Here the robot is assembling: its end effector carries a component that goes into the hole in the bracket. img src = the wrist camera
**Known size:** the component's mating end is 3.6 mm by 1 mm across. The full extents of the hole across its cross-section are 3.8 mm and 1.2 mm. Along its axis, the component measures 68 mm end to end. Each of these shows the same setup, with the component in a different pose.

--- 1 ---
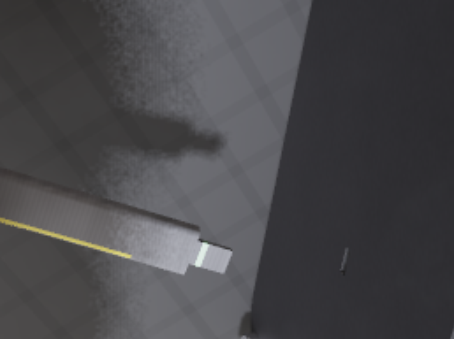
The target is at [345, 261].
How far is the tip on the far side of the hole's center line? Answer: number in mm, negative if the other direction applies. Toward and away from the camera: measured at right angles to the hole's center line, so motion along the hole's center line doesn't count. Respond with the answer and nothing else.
5

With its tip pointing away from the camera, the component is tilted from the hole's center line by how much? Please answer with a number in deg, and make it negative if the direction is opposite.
-2.4

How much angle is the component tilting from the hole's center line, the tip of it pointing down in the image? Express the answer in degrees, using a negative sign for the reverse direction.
17.2

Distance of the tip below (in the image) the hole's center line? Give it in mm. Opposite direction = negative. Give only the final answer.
-1

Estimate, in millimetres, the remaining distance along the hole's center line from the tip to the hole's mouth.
15 mm

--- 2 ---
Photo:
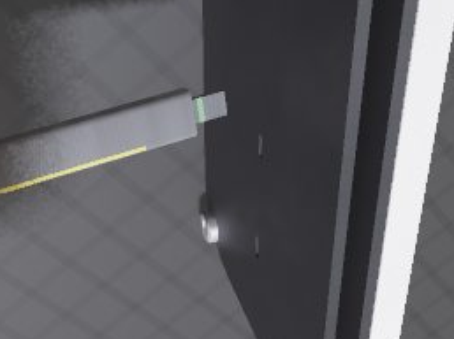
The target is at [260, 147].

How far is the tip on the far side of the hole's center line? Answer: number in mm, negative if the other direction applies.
-5

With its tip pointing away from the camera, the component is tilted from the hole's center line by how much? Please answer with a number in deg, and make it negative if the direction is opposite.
6.5

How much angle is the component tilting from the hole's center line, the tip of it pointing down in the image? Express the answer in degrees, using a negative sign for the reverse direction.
-6.0

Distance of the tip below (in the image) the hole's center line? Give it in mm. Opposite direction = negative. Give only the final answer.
-7

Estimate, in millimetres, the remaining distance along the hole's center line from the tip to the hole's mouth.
6 mm

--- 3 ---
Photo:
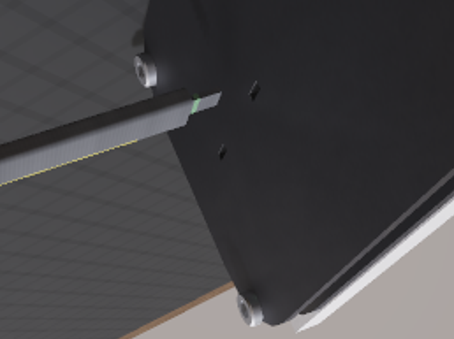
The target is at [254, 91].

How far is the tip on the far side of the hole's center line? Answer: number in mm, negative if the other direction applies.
9

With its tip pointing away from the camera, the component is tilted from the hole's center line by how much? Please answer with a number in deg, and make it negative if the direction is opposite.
3.0

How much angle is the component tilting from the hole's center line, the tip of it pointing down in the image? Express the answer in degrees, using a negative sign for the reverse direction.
-1.6

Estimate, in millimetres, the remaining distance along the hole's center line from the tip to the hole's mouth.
2 mm

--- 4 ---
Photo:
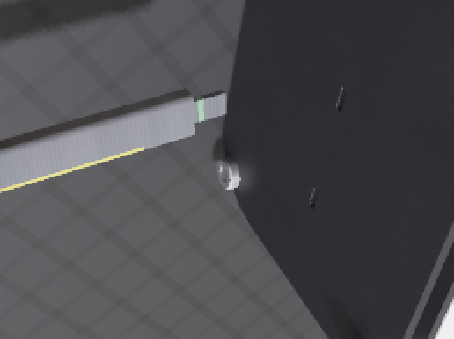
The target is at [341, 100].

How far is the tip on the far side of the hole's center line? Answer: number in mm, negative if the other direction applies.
4

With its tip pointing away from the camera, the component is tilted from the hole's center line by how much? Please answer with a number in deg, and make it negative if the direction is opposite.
-4.3

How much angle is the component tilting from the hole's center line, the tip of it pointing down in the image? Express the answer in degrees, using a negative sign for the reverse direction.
-3.9

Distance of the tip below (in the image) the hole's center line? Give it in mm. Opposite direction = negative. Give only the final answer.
-3

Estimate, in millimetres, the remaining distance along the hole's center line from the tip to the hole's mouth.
17 mm

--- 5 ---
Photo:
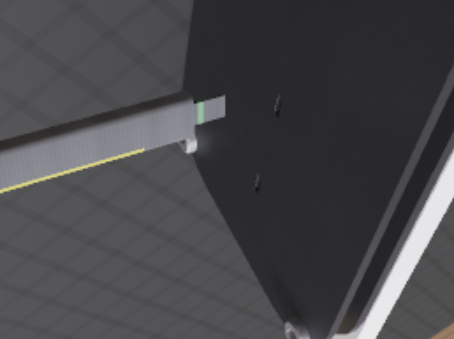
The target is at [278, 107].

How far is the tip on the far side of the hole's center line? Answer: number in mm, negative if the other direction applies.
-6

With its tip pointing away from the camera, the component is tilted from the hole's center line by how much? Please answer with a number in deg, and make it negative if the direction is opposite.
0.4

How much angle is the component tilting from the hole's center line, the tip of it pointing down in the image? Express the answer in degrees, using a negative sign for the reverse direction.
0.2

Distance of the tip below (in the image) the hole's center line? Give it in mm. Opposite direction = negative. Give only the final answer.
-3

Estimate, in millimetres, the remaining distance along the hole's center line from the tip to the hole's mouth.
11 mm

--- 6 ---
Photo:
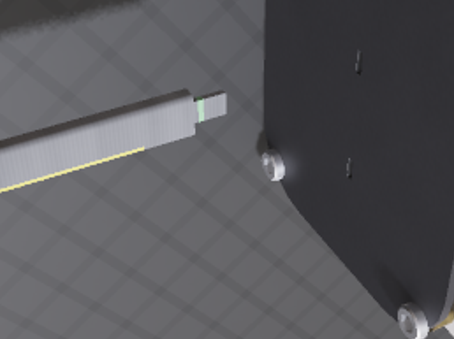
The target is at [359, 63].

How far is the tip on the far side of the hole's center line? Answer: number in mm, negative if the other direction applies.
0

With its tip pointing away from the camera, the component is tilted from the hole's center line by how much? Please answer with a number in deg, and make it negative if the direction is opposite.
0.0

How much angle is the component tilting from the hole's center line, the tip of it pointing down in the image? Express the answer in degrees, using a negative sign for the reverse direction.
0.0

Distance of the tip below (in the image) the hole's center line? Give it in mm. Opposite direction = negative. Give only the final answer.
0

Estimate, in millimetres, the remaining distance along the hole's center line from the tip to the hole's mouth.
23 mm
